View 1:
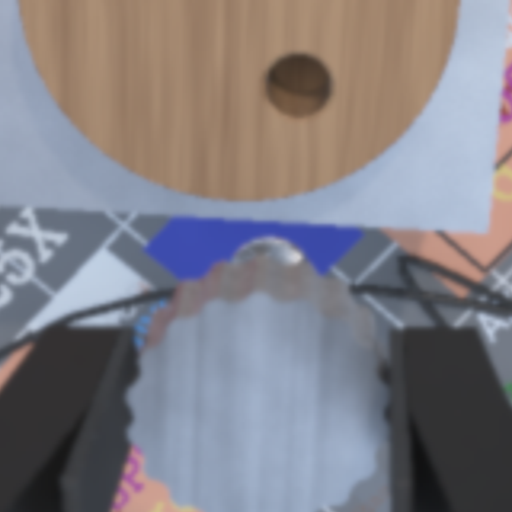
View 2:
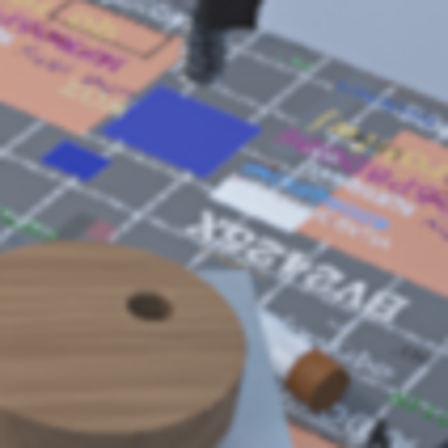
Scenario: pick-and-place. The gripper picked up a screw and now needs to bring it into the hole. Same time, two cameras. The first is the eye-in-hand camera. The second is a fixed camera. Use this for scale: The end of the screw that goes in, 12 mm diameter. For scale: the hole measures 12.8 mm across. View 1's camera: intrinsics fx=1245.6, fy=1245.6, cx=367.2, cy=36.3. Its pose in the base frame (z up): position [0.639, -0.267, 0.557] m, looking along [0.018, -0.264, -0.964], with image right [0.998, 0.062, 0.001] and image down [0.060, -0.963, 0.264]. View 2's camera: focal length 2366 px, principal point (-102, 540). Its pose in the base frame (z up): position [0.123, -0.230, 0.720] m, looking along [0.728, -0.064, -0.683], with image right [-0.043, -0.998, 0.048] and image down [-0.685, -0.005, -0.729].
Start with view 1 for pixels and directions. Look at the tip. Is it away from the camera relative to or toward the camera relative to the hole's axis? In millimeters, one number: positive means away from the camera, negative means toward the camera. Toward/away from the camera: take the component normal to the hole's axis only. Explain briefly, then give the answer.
View 1: tip at (269, 276), hole at (298, 87)
View 2: tip at (200, 75), hole at (150, 305)
Let g be the gap along the axis, d the offset away from view 1's camera, and s the offset to the right in view 1
s ≈ 0.5 mm
In view 1 it looks 25.7 mm out along the axis: 0.31 g + 0.95 d = 25.7
In view 2 it looks 58.4 mm out along the axis: 0.8 g + 0.06 d + 0.6 s = 58.4
Solving: g = 72.4 mm, d = 3.4 mm
So: 3.4
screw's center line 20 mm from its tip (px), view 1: (264, 349)
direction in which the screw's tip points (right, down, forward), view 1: [-0.04, -0.25, 0.97]
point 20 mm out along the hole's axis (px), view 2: (159, 245)
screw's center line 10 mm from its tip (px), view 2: (204, 39)
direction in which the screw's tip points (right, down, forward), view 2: [-0.03, 0.76, 0.65]
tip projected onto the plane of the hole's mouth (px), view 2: (164, 304)
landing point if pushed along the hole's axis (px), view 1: (298, 106)
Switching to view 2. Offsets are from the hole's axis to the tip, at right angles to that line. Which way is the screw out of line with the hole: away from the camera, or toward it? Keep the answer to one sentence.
It is out of line away from the camera.
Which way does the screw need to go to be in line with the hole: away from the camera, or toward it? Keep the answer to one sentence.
It needs to go toward the camera.
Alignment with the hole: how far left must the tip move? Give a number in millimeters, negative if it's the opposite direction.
3.6
